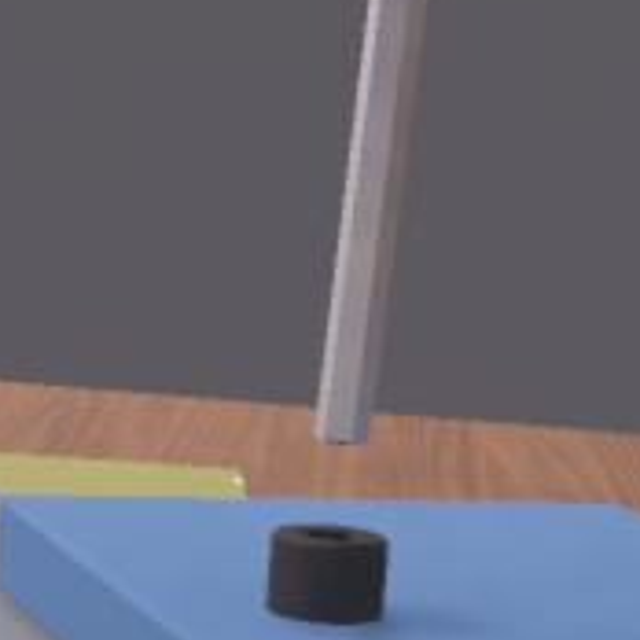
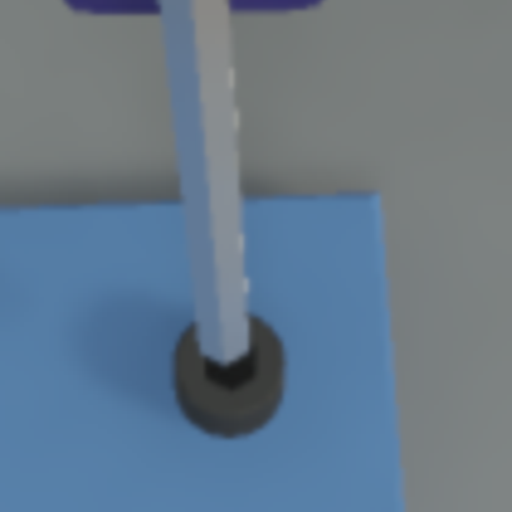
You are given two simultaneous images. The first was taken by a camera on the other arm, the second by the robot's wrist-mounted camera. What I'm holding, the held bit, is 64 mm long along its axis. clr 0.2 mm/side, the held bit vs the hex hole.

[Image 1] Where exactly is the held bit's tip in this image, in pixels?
(341, 440)
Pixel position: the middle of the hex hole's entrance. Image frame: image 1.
(330, 534)
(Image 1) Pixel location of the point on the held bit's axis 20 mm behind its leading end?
(372, 197)
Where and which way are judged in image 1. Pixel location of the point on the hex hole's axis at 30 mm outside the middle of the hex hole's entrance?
(361, 166)
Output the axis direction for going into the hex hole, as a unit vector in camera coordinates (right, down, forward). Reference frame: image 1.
[-0.08, 0.99, 0.15]
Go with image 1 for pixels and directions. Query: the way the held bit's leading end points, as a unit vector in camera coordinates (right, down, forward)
[-0.13, 0.98, 0.17]
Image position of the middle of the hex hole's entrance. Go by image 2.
(229, 361)
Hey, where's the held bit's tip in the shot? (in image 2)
(224, 339)
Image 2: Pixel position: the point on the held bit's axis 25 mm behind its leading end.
(212, 212)
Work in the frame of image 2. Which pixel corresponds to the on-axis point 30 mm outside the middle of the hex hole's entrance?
(232, 227)
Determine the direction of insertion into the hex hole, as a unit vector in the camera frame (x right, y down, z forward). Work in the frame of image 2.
[0.02, 0.36, 0.93]
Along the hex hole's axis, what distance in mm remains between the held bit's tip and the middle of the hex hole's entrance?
7.6 mm
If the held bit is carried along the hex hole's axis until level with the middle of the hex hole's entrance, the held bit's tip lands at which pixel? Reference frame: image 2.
(223, 369)
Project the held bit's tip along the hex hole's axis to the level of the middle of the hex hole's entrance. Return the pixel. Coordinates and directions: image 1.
(333, 532)
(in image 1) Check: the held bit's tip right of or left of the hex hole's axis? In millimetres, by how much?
0.2 mm right
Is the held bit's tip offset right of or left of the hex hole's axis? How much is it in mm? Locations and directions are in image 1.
0.2 mm right
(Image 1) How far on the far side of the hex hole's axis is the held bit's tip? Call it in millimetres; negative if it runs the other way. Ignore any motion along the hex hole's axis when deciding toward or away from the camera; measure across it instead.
0.9
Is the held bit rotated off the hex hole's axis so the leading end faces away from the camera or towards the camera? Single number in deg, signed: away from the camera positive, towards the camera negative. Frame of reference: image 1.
1
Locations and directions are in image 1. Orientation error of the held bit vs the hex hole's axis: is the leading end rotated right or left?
Left
